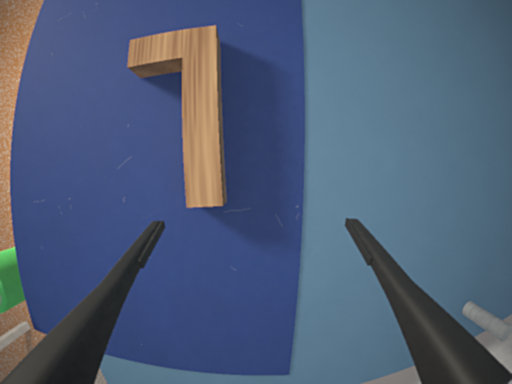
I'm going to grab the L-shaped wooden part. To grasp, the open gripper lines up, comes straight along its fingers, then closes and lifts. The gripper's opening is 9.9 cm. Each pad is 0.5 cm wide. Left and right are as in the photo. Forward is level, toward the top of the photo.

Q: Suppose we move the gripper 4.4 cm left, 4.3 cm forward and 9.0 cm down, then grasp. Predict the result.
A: It's held firmly, and lifts cleanly.

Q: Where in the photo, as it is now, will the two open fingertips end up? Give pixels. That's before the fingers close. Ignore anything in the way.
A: [153, 158] and [261, 155]
